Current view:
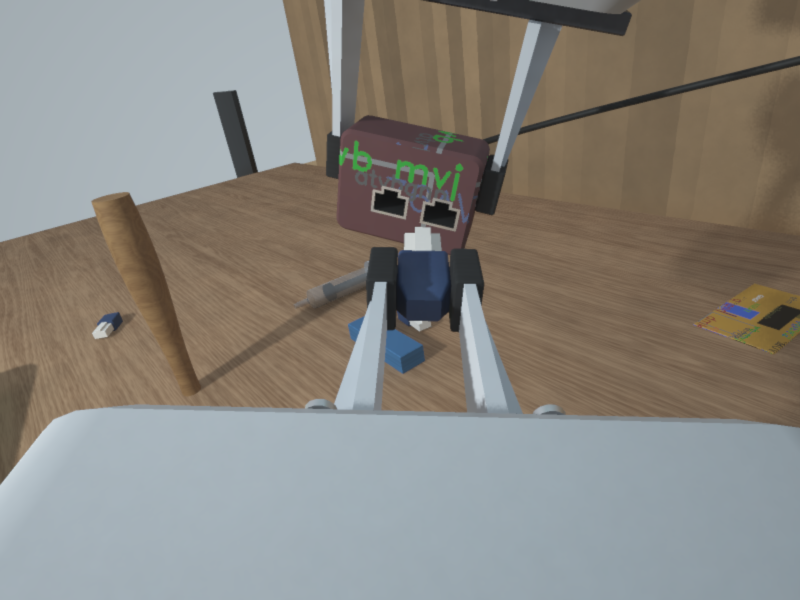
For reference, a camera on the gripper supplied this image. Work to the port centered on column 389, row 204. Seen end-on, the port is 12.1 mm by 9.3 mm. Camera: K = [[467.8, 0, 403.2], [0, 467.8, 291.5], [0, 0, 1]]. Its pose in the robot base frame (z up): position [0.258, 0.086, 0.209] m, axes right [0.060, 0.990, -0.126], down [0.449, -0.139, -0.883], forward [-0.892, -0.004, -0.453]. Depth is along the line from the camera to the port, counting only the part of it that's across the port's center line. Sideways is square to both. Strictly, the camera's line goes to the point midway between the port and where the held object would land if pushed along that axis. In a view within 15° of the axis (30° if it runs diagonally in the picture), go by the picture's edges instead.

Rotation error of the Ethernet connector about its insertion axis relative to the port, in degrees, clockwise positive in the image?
-7

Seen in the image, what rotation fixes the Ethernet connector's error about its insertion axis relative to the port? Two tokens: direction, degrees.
clockwise 7

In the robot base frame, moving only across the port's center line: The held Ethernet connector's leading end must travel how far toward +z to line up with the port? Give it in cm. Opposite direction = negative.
0.46

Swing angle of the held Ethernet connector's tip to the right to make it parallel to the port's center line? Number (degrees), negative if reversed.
13

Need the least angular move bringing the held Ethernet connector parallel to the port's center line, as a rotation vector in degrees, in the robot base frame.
[-2, -3, -13]

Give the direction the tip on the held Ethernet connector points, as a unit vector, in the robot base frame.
[-0.99, 0.10, 0.14]

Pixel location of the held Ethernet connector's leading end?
[422, 241]

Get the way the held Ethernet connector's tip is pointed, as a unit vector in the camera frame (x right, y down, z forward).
[0.02, -0.58, 0.81]

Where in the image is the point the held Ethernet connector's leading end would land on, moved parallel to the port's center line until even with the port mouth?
[435, 214]

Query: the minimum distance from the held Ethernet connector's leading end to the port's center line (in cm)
1.78
